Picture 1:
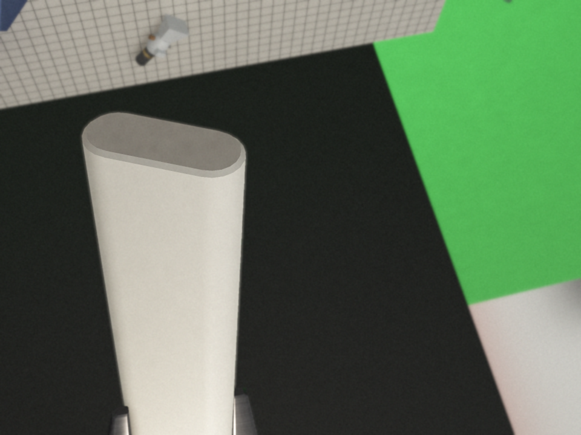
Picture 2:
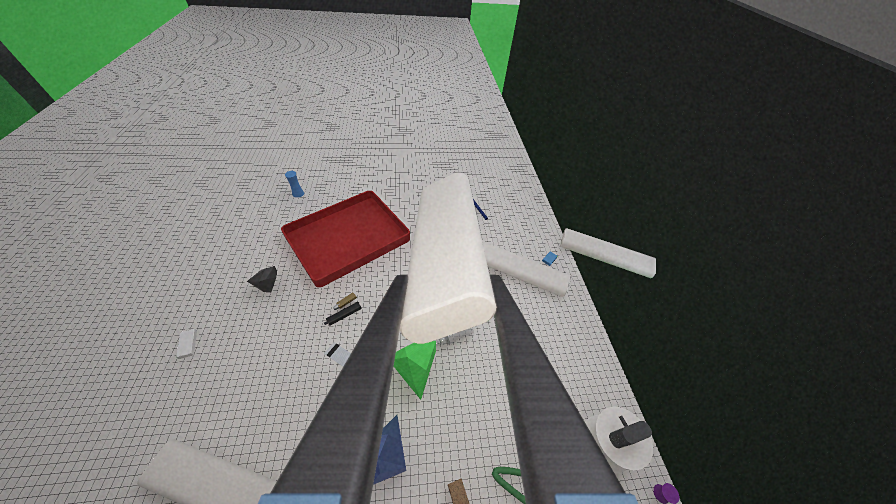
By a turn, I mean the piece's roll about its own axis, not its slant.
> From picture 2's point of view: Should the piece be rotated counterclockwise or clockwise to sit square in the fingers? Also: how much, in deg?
clockwise, 25°

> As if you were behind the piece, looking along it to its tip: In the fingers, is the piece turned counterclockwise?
yes
